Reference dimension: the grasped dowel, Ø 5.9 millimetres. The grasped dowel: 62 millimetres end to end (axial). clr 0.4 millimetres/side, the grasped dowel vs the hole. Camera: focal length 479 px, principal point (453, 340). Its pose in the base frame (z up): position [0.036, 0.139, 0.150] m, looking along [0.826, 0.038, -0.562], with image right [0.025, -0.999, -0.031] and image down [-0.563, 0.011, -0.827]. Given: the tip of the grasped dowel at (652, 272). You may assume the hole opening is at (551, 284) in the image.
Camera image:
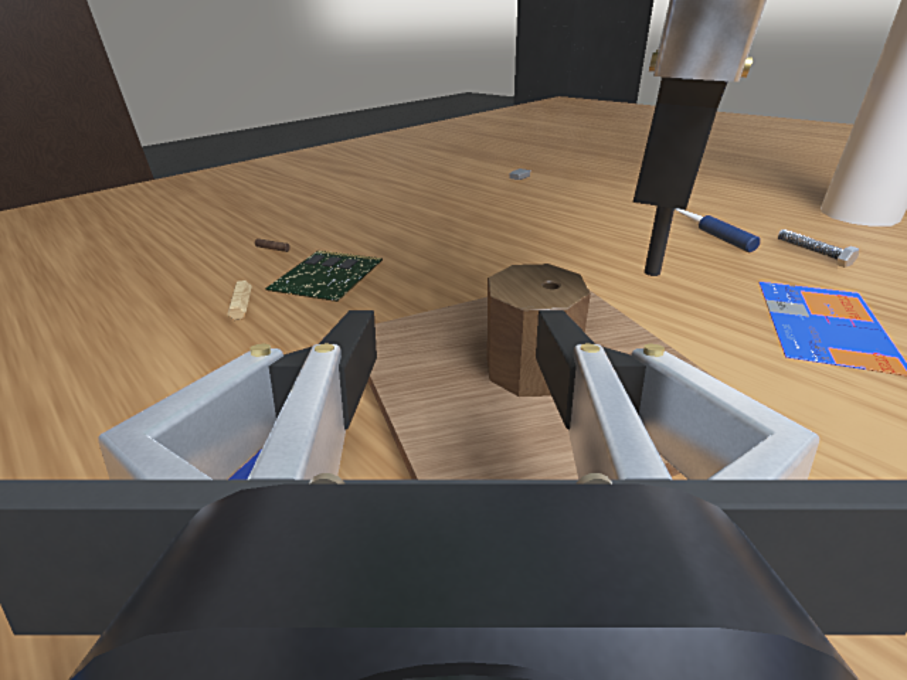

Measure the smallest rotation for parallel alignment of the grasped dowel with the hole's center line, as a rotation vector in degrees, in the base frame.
[0, -1, 0]
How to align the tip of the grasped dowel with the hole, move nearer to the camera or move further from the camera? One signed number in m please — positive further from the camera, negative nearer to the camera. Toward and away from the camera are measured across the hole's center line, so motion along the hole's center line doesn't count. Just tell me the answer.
+0.004
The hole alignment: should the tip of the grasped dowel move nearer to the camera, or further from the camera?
Further
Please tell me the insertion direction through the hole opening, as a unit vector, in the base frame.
[0.00, 0.00, -1.00]
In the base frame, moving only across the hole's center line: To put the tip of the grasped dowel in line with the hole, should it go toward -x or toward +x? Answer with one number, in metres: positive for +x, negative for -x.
+0.014
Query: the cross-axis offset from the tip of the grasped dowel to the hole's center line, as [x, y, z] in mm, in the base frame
[14.4, 34.9, 0.0]
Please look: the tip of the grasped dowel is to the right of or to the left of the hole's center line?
Right
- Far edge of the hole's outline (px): (552, 281)
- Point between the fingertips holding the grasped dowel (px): (660, 196)
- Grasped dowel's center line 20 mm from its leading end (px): (662, 221)
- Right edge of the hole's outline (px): (559, 285)
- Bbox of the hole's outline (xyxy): [543, 281, 559, 288]
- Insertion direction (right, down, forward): [0.03, 0.83, 0.56]
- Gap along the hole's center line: 0.012 m
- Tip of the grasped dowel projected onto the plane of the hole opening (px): (645, 300)
